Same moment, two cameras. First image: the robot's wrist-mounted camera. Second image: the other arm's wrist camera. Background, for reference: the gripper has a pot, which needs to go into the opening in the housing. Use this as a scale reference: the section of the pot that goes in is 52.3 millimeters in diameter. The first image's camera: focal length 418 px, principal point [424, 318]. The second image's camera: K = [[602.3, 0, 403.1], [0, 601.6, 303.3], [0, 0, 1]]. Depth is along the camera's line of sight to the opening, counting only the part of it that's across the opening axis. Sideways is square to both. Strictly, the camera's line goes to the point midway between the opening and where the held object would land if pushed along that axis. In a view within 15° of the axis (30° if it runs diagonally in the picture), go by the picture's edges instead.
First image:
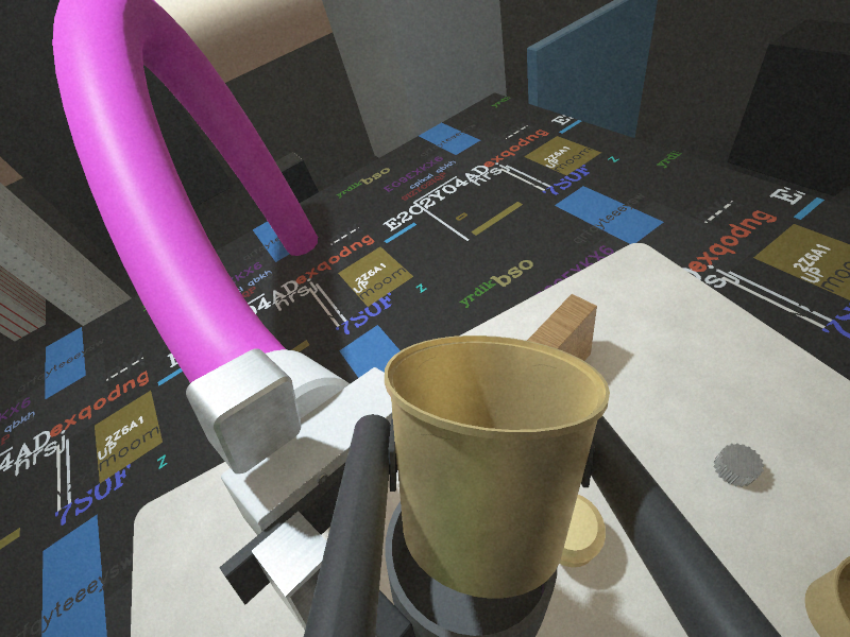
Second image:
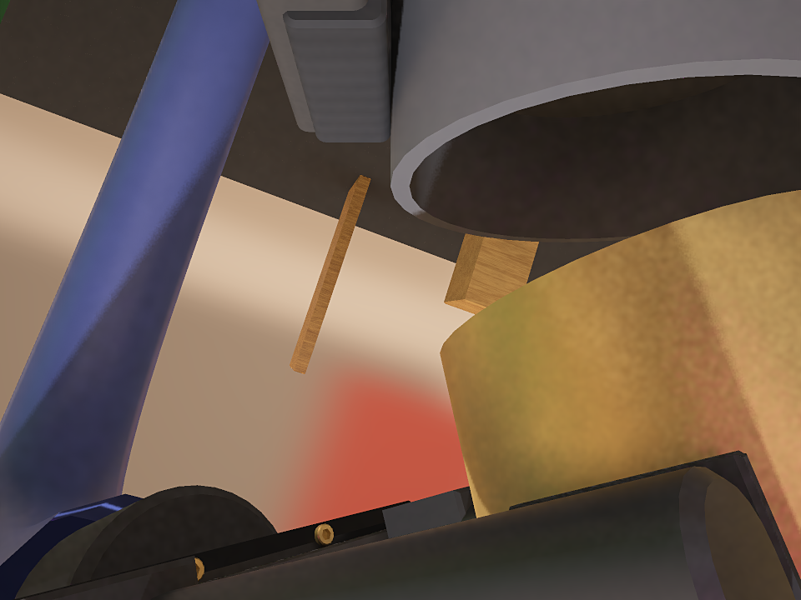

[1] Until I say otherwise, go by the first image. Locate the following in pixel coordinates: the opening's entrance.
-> [469, 541]
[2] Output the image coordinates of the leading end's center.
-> [481, 525]
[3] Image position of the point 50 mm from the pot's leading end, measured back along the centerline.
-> [491, 390]
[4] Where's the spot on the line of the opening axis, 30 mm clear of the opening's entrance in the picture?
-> [472, 495]
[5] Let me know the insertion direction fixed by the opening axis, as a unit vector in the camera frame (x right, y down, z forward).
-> [0.03, 0.81, 0.59]
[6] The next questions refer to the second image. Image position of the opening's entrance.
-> [625, 186]
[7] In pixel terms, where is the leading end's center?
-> [630, 298]
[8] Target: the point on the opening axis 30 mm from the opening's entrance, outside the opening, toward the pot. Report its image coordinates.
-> [638, 422]
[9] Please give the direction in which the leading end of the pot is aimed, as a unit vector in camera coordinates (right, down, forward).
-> [-0.27, -0.91, 0.31]
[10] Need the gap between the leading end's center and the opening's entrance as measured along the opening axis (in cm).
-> 1.4 cm
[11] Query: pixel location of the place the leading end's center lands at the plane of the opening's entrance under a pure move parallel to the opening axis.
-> [625, 194]
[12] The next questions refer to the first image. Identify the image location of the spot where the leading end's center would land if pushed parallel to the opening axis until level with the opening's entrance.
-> [479, 545]
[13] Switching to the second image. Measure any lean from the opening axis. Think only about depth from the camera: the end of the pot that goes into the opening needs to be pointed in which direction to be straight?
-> Toward the camera
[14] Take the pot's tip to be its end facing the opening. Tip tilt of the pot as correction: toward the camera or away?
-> As correction, the tip should be tilted 4° toward the camera.
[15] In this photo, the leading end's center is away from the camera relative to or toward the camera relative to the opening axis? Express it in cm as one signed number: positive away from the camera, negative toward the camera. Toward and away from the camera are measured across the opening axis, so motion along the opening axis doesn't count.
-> +0.4
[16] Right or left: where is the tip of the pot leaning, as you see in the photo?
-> left
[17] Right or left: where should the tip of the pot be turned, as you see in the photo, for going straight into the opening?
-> right
